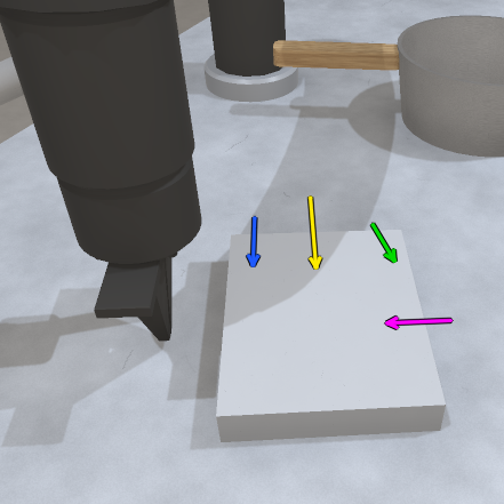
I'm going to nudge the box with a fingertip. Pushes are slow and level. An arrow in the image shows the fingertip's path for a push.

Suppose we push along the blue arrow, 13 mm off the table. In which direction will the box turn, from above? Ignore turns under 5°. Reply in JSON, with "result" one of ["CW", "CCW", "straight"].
{"result": "CCW"}
